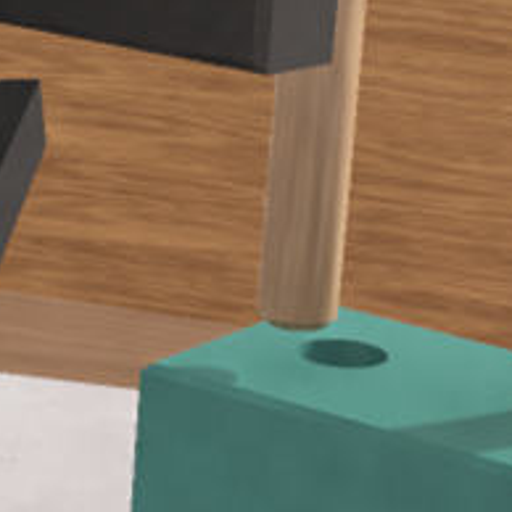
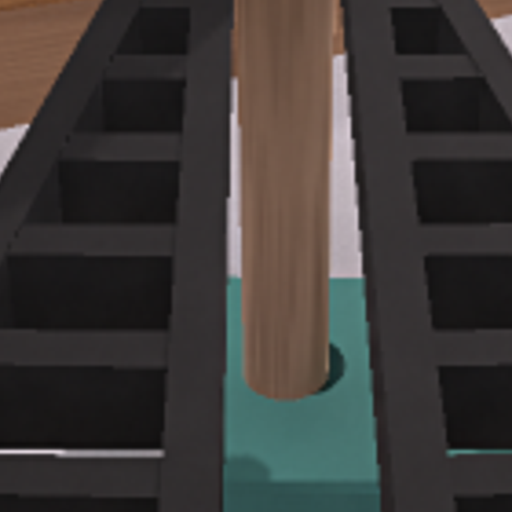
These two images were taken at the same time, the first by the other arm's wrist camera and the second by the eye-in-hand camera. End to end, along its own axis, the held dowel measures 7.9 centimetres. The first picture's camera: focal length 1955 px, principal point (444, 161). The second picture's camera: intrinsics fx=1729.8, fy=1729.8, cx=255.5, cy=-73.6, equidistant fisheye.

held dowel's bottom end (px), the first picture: (296, 323)
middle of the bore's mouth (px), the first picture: (342, 353)
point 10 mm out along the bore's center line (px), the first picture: (350, 266)
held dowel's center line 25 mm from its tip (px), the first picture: (316, 92)
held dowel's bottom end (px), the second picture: (285, 380)
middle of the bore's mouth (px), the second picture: (297, 364)
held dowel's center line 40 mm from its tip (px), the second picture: (285, 42)
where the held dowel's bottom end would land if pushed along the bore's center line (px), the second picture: (285, 415)
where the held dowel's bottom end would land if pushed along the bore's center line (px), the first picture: (292, 366)
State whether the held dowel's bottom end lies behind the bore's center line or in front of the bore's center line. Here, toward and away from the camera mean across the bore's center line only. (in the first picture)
in front
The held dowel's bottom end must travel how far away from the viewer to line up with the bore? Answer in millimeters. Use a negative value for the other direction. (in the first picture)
6.2
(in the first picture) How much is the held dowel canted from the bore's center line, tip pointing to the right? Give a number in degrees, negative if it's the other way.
0
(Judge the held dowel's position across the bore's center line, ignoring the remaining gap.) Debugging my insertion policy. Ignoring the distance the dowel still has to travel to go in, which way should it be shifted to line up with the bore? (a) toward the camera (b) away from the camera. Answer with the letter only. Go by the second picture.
b
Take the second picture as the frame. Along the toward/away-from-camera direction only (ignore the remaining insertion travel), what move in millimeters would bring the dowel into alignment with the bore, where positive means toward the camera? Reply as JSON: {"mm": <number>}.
{"mm": -8.0}
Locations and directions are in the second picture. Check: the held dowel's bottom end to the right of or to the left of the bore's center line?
left
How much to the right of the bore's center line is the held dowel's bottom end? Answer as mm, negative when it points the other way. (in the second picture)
-1.2
